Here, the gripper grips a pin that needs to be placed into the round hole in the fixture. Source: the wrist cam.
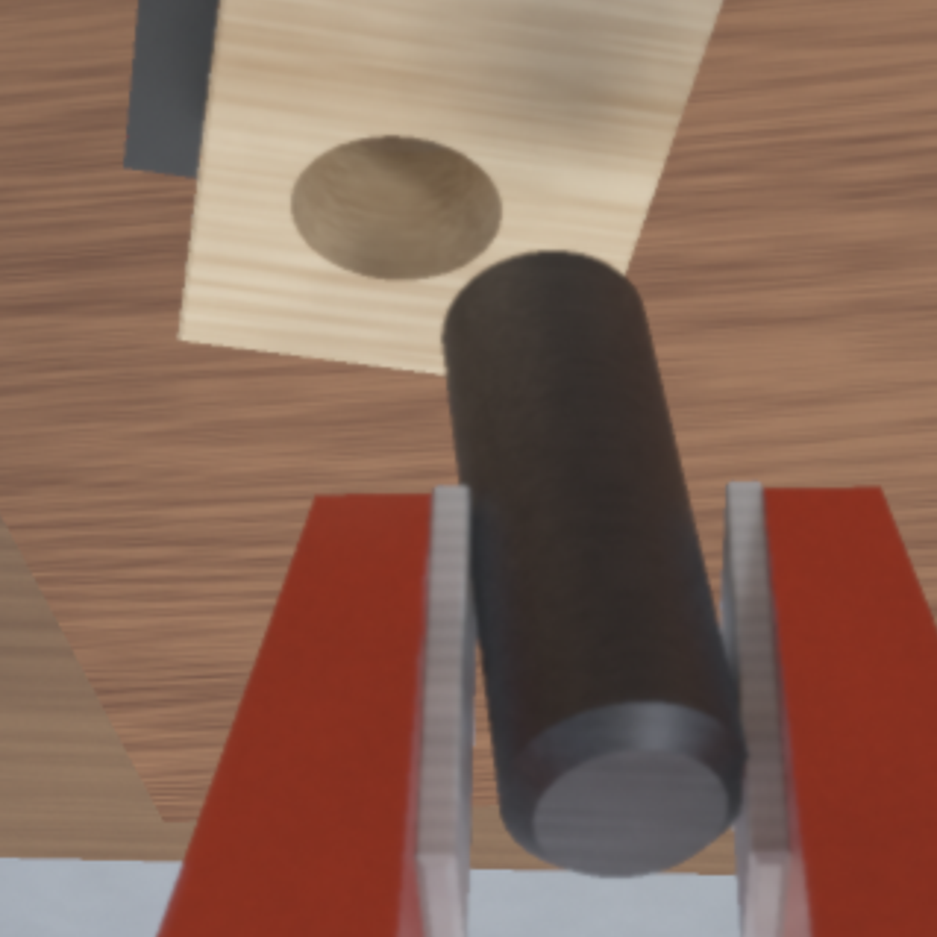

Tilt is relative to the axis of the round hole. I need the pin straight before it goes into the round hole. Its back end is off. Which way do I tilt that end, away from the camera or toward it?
Away from the camera.
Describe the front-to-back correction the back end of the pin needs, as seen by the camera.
Leaning away from the camera
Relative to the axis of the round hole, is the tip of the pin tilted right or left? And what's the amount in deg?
Left, 6°
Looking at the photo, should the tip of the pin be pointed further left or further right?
It should be pointed further right.
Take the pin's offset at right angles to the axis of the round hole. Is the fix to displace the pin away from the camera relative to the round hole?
Yes
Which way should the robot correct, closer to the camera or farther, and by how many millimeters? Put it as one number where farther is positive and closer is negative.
+4.1 mm
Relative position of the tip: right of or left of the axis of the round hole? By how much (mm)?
Right, 10.1 mm
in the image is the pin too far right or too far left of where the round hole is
too far right
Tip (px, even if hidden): [541, 318]
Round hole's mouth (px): [396, 210]
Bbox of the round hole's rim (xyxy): [290, 135, 502, 280]
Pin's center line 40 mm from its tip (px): [623, 775]
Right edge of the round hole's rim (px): [502, 214]
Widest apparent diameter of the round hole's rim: 212 px
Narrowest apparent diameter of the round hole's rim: 144 px
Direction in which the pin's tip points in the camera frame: [-0.10, -0.66, 0.75]
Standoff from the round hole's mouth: 13.0 mm
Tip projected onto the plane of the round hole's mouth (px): [541, 174]
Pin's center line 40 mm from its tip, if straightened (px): [539, 867]
